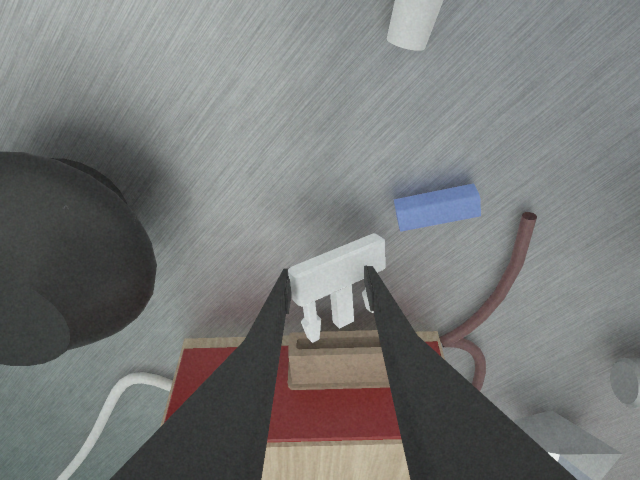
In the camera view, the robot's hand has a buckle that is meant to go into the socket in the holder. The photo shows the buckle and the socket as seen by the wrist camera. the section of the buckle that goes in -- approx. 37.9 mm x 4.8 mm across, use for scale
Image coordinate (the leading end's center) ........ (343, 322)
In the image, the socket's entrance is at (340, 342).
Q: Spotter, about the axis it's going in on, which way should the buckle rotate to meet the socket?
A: Clockwise
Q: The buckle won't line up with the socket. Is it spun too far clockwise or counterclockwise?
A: It's spun 31.9° too far counterclockwise.
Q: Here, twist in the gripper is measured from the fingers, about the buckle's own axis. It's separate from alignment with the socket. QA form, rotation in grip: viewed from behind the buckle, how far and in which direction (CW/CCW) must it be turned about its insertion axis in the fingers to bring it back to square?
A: 31.6° CW
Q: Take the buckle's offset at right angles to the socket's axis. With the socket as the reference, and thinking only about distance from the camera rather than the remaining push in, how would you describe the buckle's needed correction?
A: Further from the camera
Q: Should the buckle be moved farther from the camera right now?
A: Yes
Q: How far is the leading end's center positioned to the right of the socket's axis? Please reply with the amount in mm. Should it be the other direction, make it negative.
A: 1.5
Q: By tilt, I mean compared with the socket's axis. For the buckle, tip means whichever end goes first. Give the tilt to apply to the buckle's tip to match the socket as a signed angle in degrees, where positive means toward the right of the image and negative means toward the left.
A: -3.2°
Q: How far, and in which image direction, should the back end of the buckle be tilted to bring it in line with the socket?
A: 3.2° to the right
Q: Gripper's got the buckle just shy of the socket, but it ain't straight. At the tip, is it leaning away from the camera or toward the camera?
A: Toward
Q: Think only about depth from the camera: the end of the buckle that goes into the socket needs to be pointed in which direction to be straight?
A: Away from the camera
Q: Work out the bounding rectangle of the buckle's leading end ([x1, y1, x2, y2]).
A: [306, 304, 378, 342]
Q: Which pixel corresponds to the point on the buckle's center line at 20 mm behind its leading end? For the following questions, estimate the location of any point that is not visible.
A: (340, 284)
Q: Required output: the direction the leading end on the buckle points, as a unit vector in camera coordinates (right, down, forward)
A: [0.09, 0.86, 0.50]
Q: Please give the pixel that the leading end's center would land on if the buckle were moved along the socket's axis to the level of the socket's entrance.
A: (343, 344)
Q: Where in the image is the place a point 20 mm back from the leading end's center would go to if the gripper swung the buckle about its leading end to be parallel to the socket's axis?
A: (343, 289)
